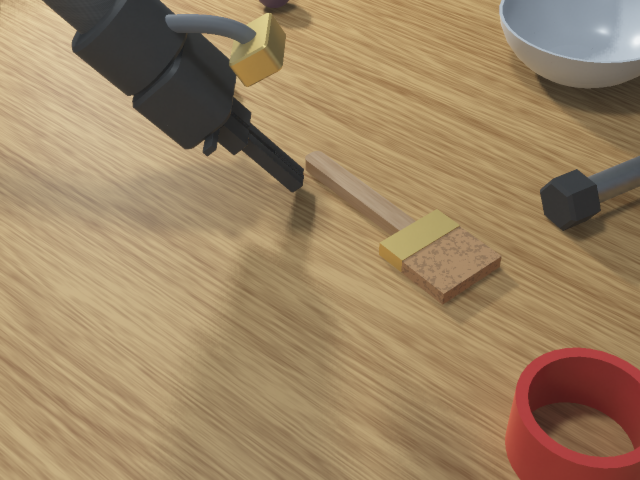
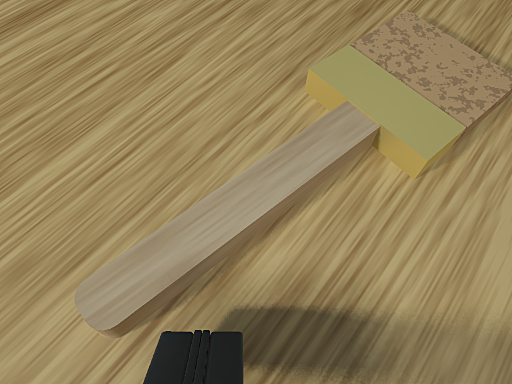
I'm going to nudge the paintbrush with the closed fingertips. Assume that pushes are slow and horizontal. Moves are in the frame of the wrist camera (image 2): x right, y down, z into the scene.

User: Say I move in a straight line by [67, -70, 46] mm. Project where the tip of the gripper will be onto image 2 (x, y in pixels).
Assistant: [382, 133]

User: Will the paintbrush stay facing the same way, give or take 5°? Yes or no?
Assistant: Yes

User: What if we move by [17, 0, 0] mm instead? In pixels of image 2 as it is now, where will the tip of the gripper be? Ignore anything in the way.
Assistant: [260, 350]

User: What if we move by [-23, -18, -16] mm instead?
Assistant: [99, 305]
